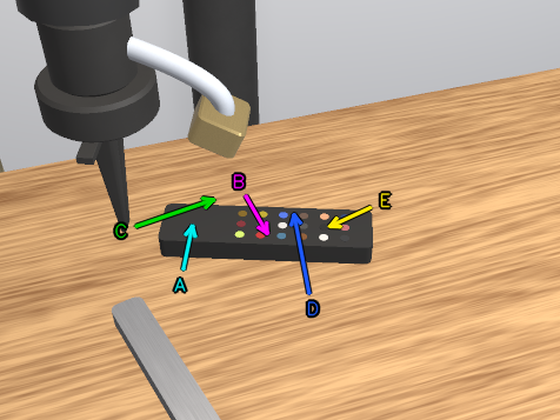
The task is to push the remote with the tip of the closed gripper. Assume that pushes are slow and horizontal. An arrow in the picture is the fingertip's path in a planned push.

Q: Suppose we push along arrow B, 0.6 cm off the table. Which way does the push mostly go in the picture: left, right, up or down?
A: down

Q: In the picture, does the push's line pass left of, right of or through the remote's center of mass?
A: Through it

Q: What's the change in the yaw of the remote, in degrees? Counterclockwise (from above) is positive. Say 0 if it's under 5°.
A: 0
